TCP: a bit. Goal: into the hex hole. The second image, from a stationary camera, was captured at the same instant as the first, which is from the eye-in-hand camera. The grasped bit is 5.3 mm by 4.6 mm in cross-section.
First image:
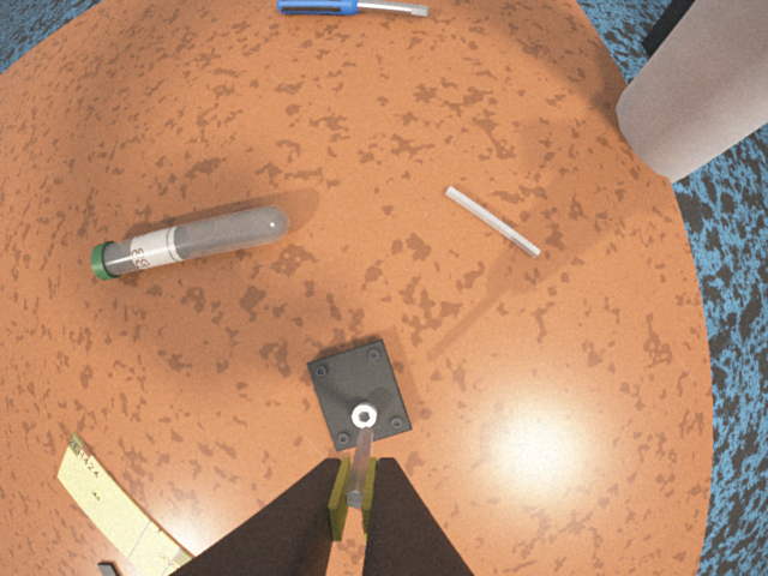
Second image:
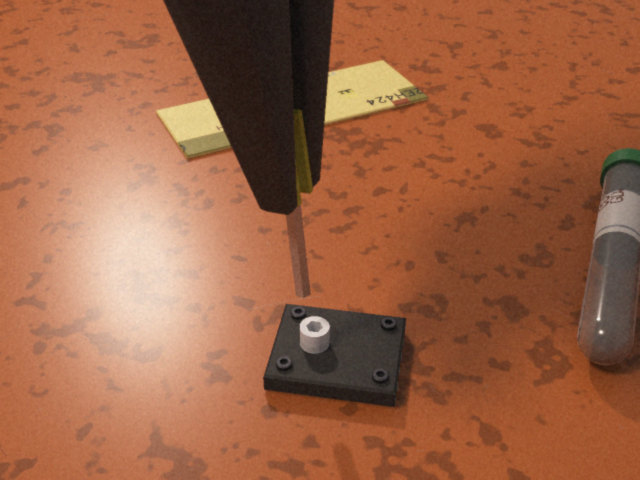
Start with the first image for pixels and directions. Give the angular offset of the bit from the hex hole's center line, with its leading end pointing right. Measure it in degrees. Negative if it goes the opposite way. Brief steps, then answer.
Leading end at [366, 432]
50 mm back along its center line: [356, 495]
If it were straight, that would be at [350, 481]
The difference has a component of 6.0 px right
At about 4.3 px/mm, that's 6.0 / 4.3 = 1.4 mm
Its rear end leans asin(1.4 / 50) = 2° that way, so its leading end points left
Final answer: -2
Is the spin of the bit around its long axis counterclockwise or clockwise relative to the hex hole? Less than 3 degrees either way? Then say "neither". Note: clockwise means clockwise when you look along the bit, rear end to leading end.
clockwise
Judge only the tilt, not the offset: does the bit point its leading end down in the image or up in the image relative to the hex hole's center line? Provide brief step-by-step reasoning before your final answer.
Leading end at [366, 432]
50 mm back along its center line: [356, 495]
If it were straight, that would be at [350, 481]
The difference has a component of 13.9 px down in the image
At about 3.78 px/mm, that's 13.9 / 3.78 = 3.7 mm
Its rear end leans asin(3.7 / 50) = 4° that way, so its leading end points up in the image
Final answer: up
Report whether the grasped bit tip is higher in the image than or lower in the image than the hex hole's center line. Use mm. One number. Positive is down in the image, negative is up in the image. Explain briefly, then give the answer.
Leading end at [366, 432], hex hole at [364, 416]
Gap along the axis ≈ 14.7 mm
Pushed straight in, it lands at [369, 423]
Its miss has a component of 6.6 px down in the image
Scale that way ≈ 2.38 px/mm
Offset = 6.6 / 2.38 = 2.8 mm
Final answer: 2.8
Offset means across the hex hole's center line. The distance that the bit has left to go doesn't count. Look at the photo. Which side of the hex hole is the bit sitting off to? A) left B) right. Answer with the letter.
B
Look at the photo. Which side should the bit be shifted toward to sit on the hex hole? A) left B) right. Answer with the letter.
A
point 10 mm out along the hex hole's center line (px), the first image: [361, 421]
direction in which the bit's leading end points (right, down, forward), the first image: [0.00, 0.09, 1.00]
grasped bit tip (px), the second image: [303, 293]
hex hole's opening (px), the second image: [314, 326]
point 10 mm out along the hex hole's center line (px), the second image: [314, 303]
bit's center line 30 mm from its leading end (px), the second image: [293, 213]
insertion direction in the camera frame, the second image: [0.00, 0.79, 0.61]
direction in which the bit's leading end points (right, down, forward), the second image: [0.08, 0.79, 0.60]
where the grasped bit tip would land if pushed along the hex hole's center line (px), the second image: [303, 327]
